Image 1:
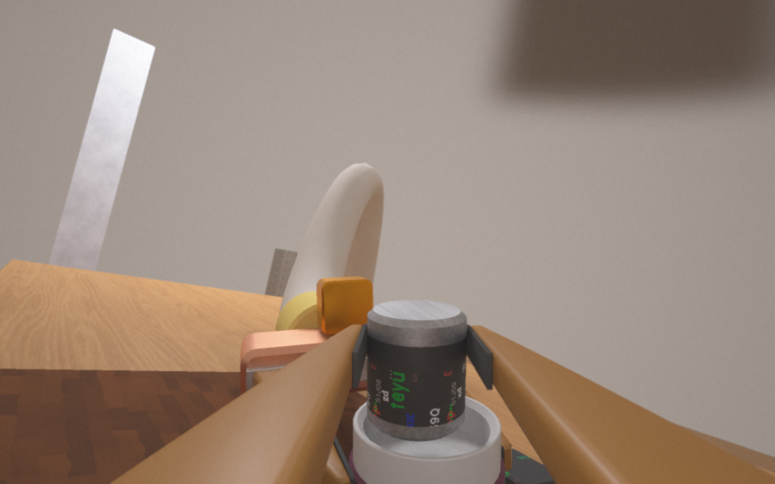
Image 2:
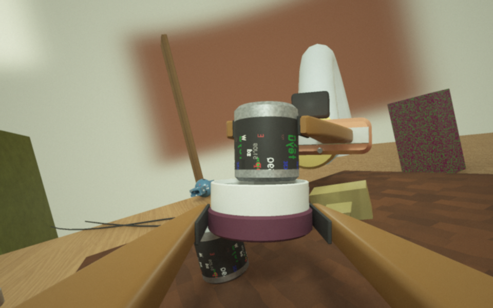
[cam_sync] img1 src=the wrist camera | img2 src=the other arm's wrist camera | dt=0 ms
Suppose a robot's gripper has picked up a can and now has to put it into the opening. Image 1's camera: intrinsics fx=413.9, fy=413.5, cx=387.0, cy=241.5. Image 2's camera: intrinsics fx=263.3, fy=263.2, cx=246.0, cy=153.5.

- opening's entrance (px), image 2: (259, 181)
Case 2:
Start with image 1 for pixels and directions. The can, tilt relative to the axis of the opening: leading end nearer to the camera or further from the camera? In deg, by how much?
further, 0.9 deg
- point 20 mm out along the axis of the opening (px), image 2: (258, 142)
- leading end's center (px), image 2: (266, 180)
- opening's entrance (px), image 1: (426, 418)
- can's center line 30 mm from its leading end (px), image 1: (416, 331)
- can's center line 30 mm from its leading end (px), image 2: (265, 122)
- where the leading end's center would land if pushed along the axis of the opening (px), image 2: (266, 180)
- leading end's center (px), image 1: (415, 418)
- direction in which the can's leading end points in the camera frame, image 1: [-0.01, 1.00, 0.07]
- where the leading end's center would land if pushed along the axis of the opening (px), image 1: (415, 419)
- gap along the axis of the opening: 0.4 mm
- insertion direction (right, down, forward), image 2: [0.01, 1.00, -0.03]
